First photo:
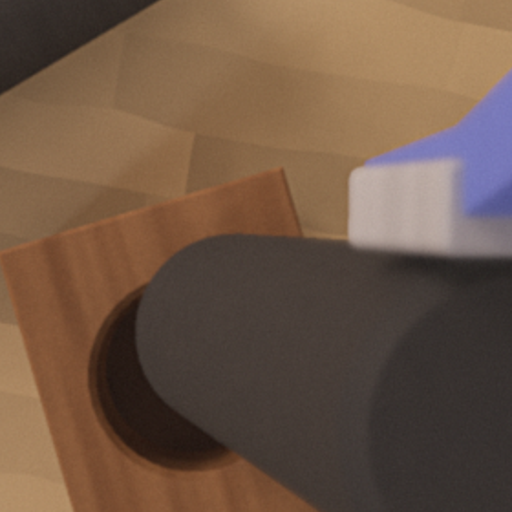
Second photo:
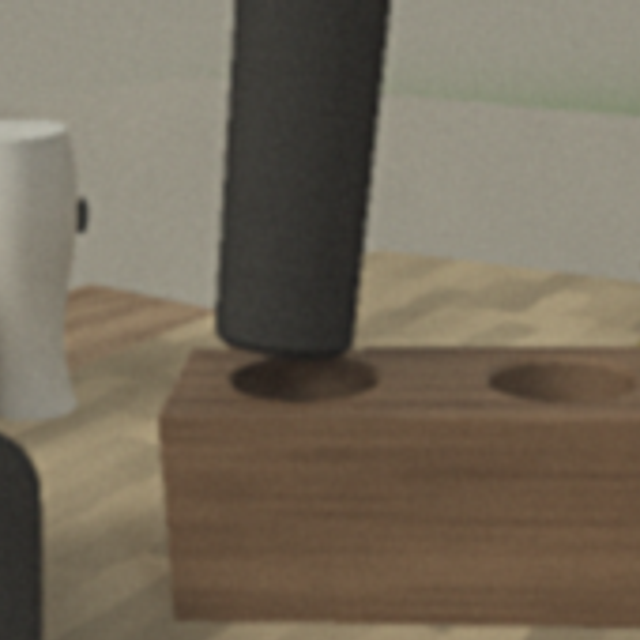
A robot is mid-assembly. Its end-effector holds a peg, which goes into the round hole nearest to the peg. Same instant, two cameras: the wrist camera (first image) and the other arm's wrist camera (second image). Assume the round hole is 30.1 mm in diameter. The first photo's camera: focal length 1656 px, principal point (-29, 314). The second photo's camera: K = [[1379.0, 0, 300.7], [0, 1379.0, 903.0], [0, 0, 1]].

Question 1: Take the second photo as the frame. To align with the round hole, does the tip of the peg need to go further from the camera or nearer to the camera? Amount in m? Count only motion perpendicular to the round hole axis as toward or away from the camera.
0.0080 m nearer
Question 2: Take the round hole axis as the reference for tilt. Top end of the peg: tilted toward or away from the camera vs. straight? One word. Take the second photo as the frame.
away
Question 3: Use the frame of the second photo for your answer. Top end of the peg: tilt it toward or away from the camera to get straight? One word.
toward
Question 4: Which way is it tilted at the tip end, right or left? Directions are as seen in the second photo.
left
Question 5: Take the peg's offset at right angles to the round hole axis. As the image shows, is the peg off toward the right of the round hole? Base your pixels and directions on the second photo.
No
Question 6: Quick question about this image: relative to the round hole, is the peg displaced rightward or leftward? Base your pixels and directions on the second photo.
It's displaced leftward.
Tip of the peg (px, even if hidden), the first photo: (230, 330)
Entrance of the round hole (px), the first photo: (192, 376)
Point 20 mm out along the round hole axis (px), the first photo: (193, 380)
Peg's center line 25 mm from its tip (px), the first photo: (267, 343)
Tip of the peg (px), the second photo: (283, 347)
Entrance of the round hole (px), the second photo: (305, 377)
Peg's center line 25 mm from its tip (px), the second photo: (294, 217)
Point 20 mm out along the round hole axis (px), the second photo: (303, 275)
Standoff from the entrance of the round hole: 0.0039 m
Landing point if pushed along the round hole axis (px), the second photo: (283, 366)
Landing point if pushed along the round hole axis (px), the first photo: (229, 330)
